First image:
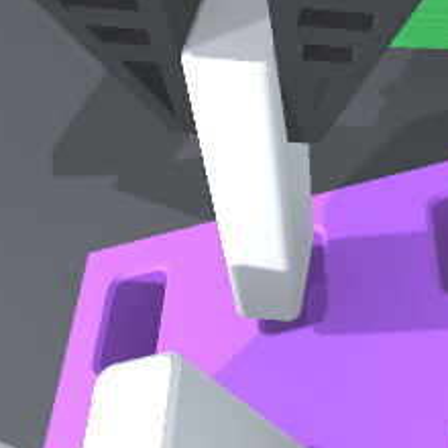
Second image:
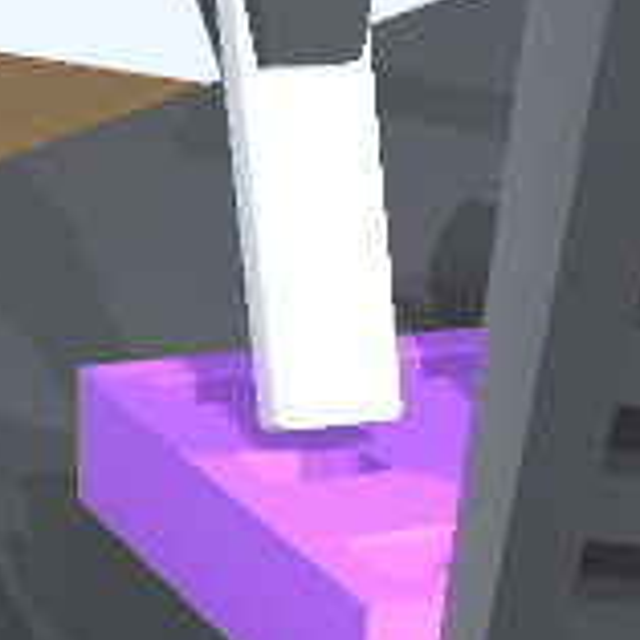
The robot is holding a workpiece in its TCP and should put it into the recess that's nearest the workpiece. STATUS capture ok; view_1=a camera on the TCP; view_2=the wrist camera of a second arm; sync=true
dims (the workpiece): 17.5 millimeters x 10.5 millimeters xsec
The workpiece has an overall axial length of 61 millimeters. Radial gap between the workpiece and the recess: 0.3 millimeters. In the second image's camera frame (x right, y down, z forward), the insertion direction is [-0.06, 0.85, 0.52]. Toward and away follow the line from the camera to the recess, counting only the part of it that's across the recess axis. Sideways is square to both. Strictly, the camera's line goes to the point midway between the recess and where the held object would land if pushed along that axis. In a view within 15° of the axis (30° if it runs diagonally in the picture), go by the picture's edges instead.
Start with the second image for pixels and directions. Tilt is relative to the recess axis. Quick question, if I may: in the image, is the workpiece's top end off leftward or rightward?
It is off 9.3° leftward.
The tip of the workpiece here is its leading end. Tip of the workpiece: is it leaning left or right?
Right.
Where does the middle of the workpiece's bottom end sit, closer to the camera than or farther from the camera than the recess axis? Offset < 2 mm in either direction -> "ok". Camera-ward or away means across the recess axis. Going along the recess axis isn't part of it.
ok
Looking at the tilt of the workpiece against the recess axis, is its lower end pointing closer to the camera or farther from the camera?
closer
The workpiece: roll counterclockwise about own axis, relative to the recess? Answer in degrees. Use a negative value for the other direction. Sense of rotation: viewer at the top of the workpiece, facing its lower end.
-8.6
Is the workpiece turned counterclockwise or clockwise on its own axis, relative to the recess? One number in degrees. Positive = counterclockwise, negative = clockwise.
-8.6
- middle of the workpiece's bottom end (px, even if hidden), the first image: (276, 272)
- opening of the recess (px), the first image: (293, 278)
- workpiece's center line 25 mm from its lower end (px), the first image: (266, 189)
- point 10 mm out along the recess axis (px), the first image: (269, 251)
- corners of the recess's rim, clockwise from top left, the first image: (266, 240), (322, 226), (323, 319), (261, 334)
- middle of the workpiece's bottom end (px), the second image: (331, 424)
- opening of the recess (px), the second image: (317, 460)
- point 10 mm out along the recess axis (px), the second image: (321, 388)
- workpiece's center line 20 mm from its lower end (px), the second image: (316, 270)
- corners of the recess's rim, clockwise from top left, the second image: (238, 453), (356, 439), (396, 466), (275, 483)
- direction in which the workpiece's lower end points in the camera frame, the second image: [0.10, 0.97, 0.23]
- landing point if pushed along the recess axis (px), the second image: (328, 461)
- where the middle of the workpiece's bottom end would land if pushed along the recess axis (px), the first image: (289, 285)
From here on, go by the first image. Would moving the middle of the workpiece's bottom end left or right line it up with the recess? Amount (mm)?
1 mm right
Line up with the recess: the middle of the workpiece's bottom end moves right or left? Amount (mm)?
1 mm right
